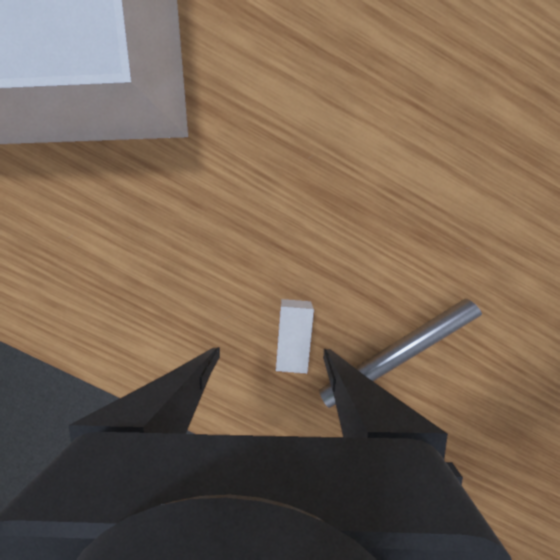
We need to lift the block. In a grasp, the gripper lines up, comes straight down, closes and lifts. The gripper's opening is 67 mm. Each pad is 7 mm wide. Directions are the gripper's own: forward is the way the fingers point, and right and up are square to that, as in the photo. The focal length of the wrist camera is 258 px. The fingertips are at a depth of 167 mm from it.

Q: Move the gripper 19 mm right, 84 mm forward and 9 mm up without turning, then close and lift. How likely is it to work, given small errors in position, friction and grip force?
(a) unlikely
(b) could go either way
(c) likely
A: b

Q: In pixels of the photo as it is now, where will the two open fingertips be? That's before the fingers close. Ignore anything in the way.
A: (261, 303) and (331, 304)

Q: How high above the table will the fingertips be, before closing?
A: 19 mm
